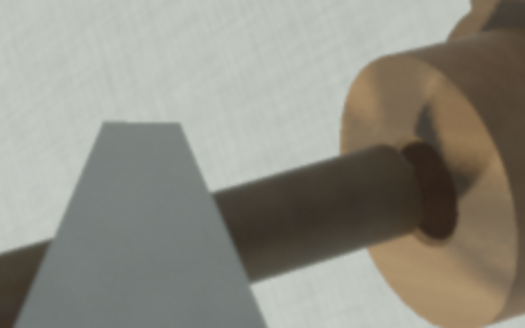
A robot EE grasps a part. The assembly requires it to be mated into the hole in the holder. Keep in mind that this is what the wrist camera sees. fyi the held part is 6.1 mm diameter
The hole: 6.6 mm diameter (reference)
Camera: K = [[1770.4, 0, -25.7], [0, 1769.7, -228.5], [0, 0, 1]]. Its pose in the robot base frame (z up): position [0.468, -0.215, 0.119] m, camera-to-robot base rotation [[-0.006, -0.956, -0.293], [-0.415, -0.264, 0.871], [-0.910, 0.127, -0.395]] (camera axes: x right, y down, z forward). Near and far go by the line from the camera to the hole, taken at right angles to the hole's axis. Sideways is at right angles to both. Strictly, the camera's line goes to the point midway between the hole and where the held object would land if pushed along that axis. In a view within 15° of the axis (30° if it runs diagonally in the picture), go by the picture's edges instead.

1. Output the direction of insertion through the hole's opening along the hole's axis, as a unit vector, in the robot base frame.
[0.00, 0.00, -1.00]
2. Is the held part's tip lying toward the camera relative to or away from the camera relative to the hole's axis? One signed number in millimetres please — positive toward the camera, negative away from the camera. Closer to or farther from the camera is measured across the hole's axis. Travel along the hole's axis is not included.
0.5
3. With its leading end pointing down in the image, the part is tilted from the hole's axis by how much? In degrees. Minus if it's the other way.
-1
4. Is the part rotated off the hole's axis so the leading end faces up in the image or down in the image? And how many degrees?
Up, 1 degree
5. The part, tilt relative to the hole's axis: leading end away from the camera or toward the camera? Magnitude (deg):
Away, 1 degree
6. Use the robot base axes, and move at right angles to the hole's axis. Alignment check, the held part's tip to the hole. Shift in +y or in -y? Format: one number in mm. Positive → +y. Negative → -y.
0.1
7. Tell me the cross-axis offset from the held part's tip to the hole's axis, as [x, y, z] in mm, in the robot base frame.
[-0.8, 0.1, 0.0]
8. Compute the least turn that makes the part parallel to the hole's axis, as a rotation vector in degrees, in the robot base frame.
[-1, 1, 0]
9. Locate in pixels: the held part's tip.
[403, 186]
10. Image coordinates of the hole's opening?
[422, 191]
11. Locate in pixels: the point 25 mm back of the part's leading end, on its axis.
[70, 286]
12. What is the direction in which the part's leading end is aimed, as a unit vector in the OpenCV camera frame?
[0.90, -0.14, 0.41]
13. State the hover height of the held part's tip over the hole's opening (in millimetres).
1.7 mm
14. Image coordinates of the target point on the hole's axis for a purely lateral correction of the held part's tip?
[401, 197]
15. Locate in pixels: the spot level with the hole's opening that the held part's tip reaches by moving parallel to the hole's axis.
[423, 180]
